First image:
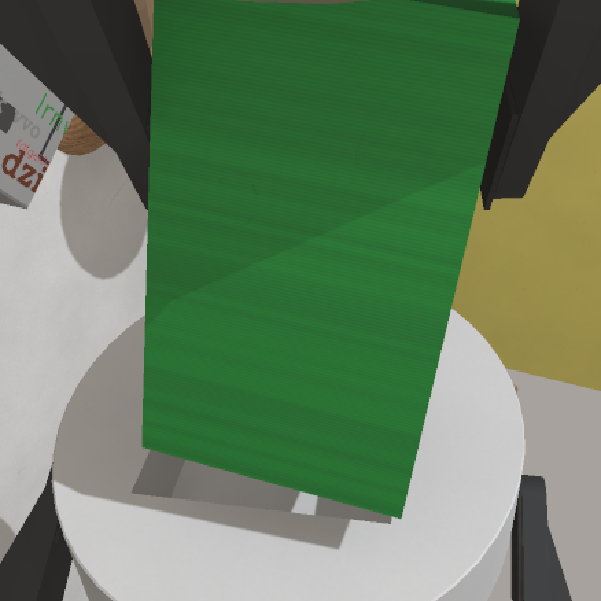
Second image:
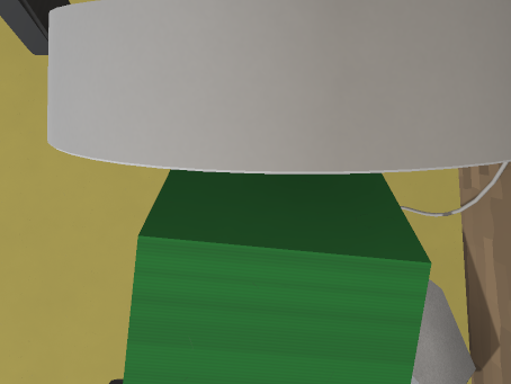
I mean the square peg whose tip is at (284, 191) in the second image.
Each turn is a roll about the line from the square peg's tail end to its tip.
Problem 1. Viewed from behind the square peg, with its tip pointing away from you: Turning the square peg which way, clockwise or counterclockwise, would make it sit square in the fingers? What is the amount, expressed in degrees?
Counterclockwise, 13.3°
